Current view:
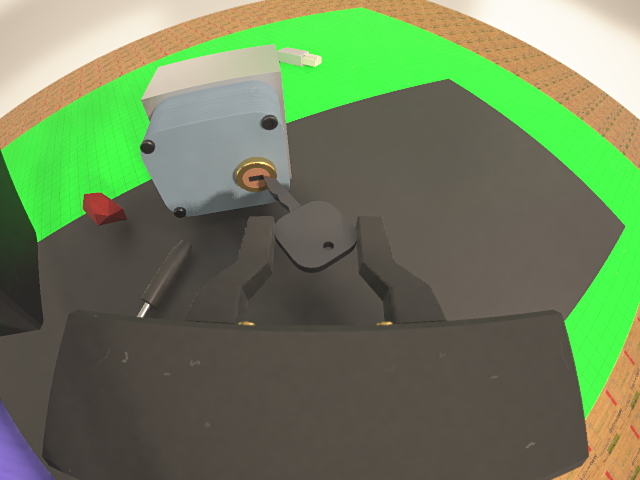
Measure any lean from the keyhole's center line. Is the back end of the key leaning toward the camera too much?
Yes
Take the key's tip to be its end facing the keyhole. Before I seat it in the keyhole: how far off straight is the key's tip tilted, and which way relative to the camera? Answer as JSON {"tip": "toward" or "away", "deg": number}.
{"tip": "away", "deg": 2}
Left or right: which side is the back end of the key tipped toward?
Right
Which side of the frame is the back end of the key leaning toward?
Right
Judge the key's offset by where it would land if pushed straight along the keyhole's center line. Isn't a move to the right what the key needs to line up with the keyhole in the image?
No
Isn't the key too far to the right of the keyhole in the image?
Yes
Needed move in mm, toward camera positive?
-1 mm
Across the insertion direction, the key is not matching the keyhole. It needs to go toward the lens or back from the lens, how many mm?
Back from the lens, 1 mm.
